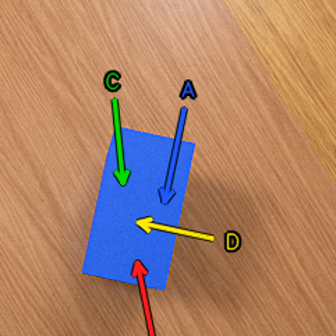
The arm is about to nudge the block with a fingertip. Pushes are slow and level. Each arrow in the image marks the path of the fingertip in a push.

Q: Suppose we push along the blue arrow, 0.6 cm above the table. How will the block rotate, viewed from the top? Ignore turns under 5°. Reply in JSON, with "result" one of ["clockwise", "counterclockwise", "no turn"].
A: {"result": "clockwise"}
